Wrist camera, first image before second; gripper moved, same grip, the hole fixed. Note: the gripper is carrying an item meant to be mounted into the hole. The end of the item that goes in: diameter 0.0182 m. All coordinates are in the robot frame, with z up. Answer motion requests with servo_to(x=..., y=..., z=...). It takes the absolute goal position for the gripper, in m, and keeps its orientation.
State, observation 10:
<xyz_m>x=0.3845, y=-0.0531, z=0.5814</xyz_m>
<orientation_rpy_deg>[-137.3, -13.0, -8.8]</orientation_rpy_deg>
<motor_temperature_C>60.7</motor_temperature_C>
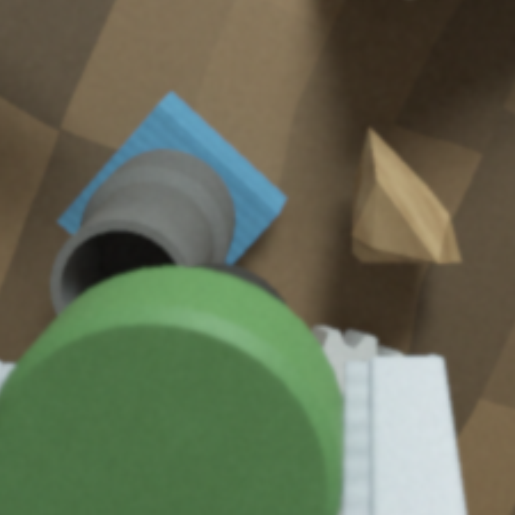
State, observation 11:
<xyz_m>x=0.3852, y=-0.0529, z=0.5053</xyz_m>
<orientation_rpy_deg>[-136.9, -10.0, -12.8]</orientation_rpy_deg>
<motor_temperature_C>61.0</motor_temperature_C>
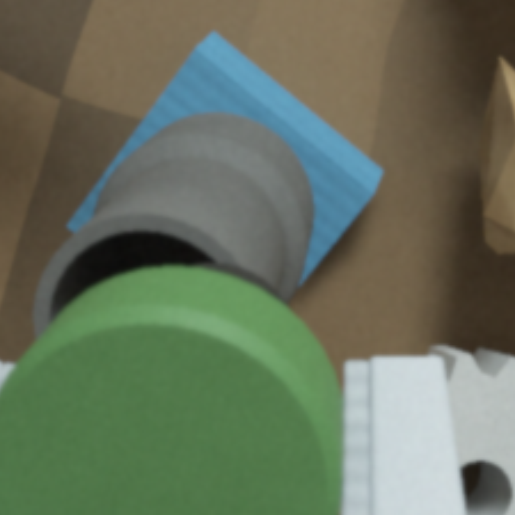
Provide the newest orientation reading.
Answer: [-136.9, -10.0, -12.8]
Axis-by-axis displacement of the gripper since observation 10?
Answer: x=0.0007, y=0.0002, z=-0.0761
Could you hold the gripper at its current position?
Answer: servo_to(x=0.3852, y=-0.0529, z=0.5053)
